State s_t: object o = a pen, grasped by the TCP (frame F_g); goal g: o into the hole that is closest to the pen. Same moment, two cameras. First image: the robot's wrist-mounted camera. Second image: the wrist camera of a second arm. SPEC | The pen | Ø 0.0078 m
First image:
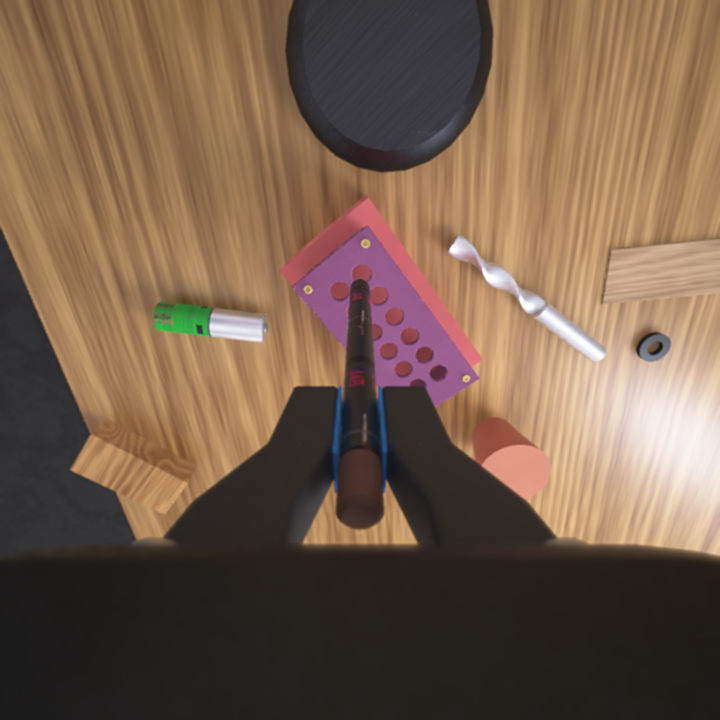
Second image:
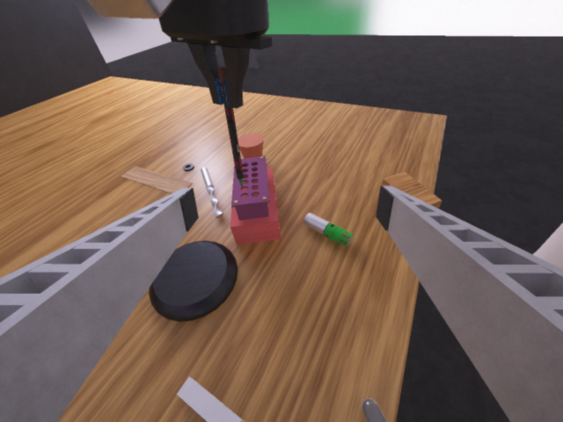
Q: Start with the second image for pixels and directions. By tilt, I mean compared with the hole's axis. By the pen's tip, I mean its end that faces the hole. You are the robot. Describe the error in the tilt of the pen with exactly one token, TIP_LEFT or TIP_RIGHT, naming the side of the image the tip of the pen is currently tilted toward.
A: TIP_LEFT
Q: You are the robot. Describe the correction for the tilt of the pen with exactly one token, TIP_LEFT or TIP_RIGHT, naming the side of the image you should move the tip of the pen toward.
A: TIP_RIGHT
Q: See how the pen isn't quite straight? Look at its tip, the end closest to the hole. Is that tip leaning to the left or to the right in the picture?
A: Left
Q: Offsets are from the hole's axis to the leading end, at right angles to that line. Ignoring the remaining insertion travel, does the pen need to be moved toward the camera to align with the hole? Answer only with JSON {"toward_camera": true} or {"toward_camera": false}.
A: {"toward_camera": false}
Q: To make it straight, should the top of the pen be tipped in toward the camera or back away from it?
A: It should be tipped 2.0 degrees in toward the camera.
